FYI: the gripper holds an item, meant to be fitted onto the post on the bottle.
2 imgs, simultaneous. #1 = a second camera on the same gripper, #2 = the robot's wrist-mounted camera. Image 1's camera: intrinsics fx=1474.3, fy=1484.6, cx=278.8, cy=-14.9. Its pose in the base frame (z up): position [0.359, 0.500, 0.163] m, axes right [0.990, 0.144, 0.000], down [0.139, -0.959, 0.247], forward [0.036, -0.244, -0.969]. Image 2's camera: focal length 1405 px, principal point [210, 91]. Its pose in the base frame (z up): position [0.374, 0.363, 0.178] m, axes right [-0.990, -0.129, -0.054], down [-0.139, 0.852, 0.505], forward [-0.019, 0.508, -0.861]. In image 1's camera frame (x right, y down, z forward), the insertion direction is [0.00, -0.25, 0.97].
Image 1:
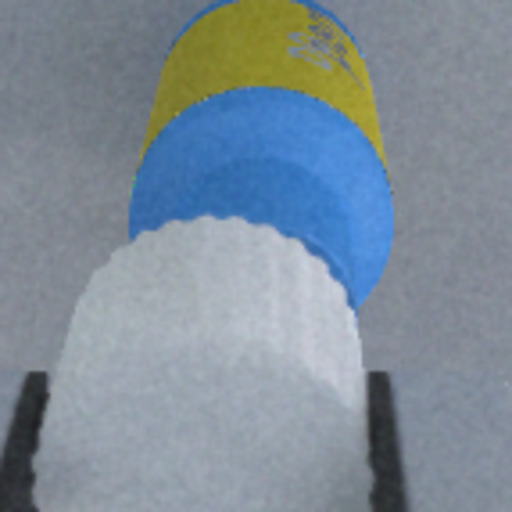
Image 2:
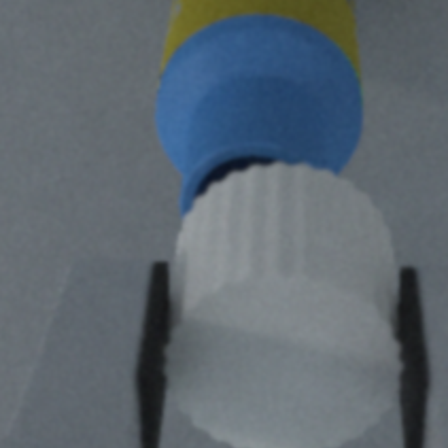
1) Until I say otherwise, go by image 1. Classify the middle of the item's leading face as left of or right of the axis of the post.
left

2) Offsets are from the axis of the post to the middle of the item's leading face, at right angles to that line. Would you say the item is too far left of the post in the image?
Yes

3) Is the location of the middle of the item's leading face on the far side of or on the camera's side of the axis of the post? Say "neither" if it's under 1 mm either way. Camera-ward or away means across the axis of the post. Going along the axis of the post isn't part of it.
neither
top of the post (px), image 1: [258, 316]
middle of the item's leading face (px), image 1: [214, 351]
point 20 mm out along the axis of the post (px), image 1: [254, 458]
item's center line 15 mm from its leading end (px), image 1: [204, 465]
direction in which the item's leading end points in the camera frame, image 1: [0.00, -0.25, 0.97]
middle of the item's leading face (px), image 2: [284, 252]
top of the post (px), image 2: [254, 207]
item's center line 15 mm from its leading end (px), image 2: [282, 351]
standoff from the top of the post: 0.0068 m
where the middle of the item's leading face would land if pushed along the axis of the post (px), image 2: [284, 212]
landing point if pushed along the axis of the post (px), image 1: [218, 309]

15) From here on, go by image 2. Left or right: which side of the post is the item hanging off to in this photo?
right
